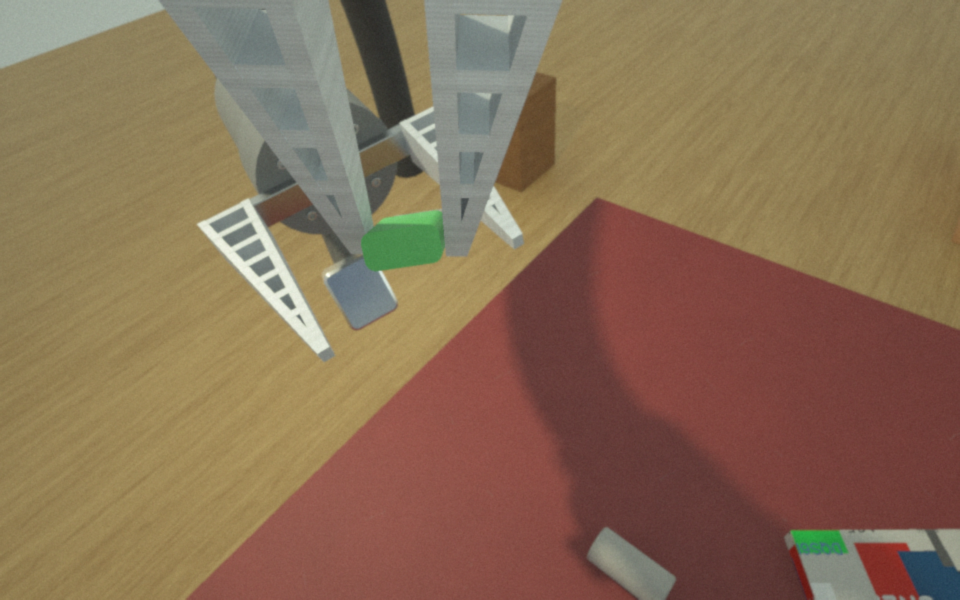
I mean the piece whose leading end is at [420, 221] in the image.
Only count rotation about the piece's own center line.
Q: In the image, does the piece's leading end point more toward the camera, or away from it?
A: away

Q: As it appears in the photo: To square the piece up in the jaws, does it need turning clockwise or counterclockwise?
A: clockwise

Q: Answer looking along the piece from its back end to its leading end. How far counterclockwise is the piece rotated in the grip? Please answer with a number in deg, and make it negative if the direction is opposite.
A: 10
